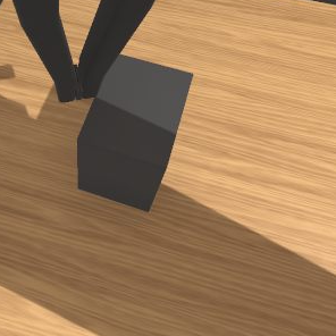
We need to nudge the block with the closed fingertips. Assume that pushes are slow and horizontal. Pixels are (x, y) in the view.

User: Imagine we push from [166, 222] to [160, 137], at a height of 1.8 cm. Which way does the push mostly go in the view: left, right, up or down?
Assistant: up

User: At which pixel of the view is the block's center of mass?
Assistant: [131, 135]

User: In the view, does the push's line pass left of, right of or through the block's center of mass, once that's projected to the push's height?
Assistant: Right of it

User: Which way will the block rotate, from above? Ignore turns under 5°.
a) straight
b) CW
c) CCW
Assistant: c
